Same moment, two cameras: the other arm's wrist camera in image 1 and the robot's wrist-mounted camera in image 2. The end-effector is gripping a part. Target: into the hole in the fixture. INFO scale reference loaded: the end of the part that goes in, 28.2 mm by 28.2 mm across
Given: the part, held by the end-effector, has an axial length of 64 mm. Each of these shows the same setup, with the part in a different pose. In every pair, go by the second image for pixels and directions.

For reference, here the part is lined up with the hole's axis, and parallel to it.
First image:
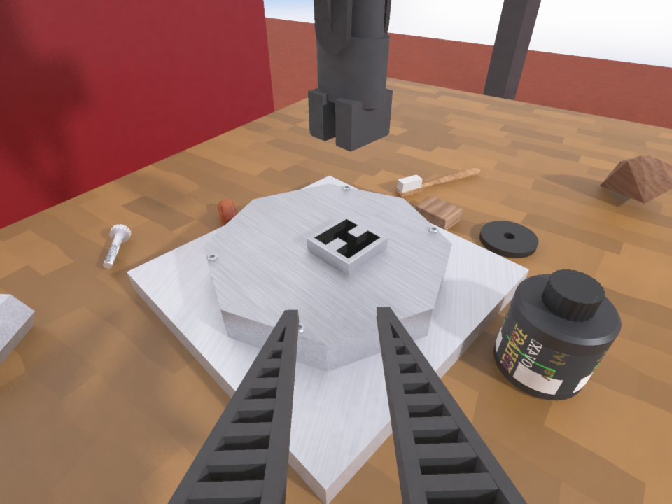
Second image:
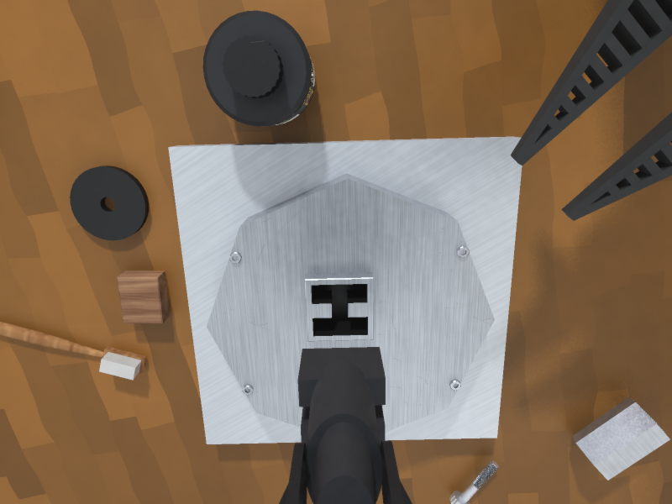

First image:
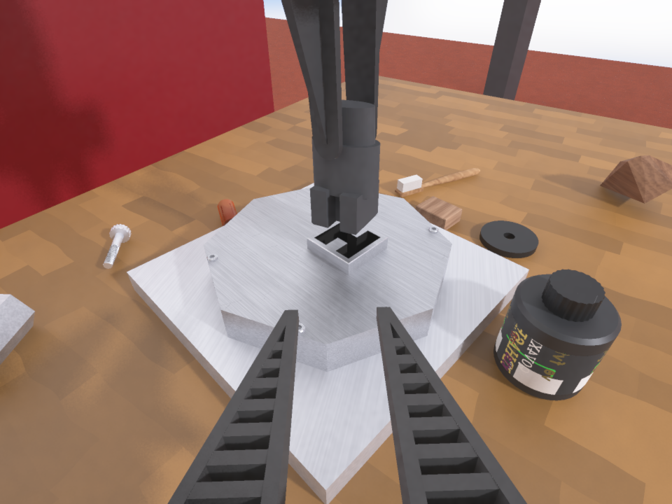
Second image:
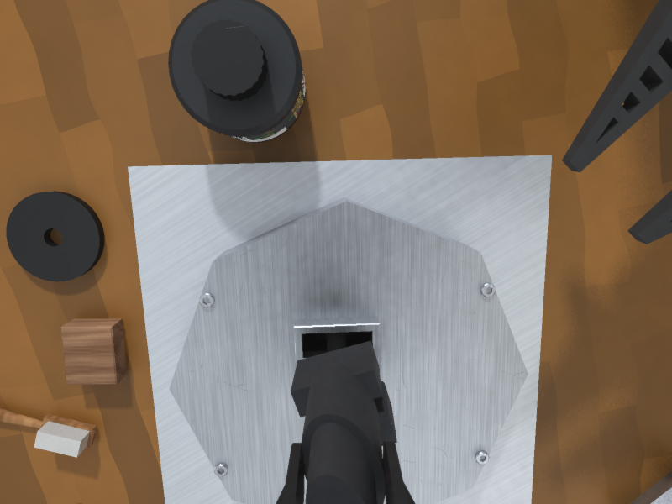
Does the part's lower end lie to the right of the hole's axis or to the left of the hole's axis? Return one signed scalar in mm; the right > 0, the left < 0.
2.1
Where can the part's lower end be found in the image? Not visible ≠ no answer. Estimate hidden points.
(345, 381)
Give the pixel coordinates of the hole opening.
(338, 365)

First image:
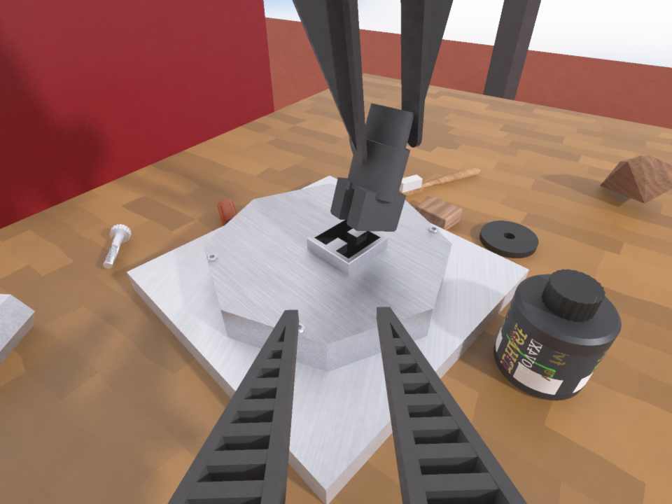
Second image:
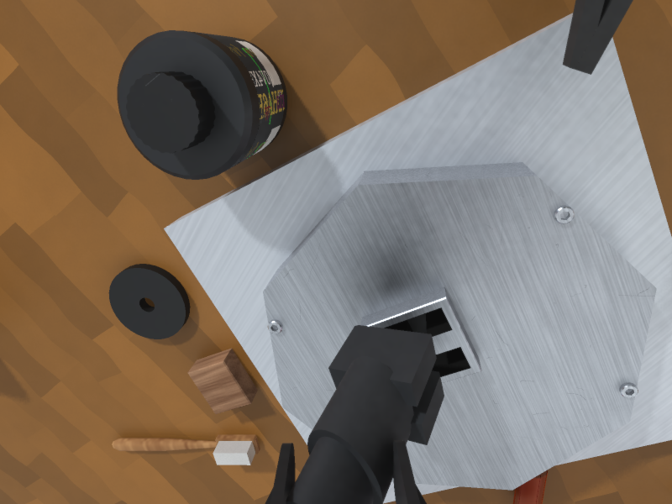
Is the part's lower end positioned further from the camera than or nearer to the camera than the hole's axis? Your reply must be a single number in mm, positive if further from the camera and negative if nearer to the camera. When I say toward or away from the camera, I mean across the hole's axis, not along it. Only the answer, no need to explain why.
-4.7
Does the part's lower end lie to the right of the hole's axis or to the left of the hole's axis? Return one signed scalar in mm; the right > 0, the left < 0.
-7.2
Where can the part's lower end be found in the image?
(400, 357)
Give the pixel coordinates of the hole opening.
(420, 350)

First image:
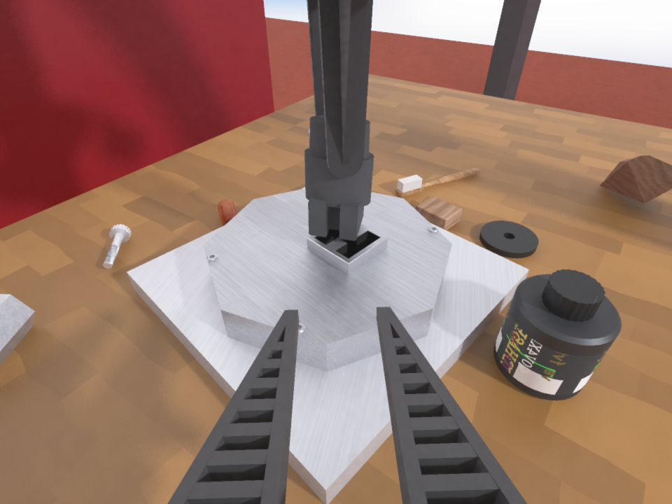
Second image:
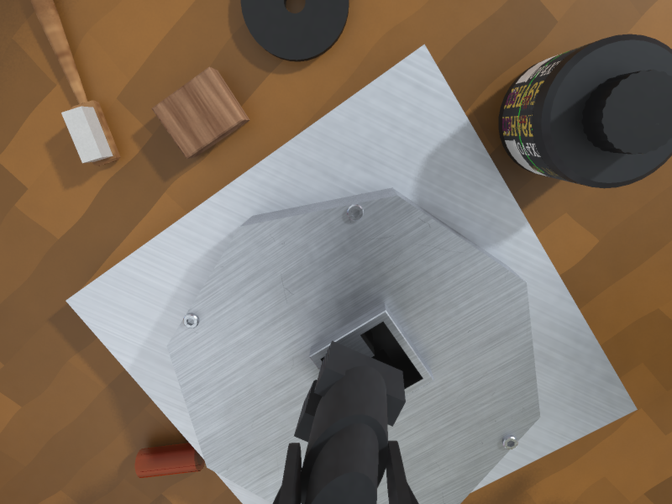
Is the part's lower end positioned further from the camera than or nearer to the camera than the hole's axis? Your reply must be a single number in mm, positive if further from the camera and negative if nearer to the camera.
4.5
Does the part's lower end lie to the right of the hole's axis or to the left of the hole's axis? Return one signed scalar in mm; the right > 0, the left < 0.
-7.7
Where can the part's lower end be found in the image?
(352, 385)
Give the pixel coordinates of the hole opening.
(371, 368)

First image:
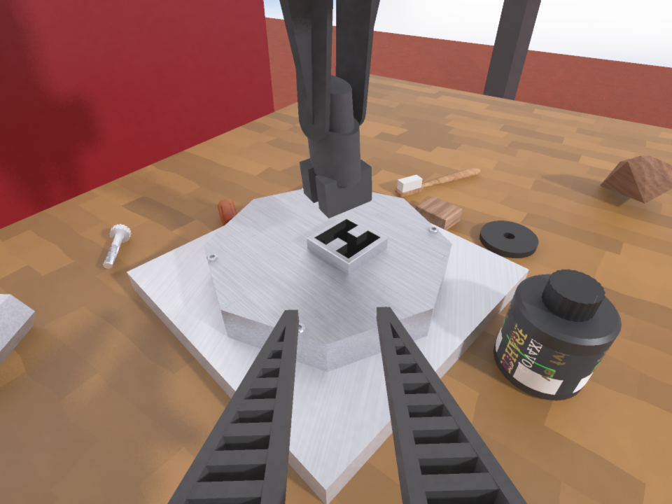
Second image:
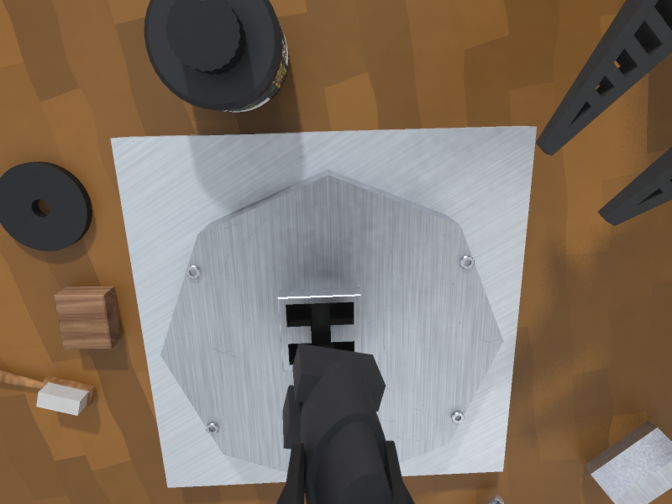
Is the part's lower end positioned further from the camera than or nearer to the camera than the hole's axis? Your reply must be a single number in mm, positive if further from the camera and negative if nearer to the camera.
6.5
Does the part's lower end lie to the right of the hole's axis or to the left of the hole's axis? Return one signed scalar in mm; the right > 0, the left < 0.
2.0
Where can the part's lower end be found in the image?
(327, 380)
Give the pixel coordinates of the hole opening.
(321, 334)
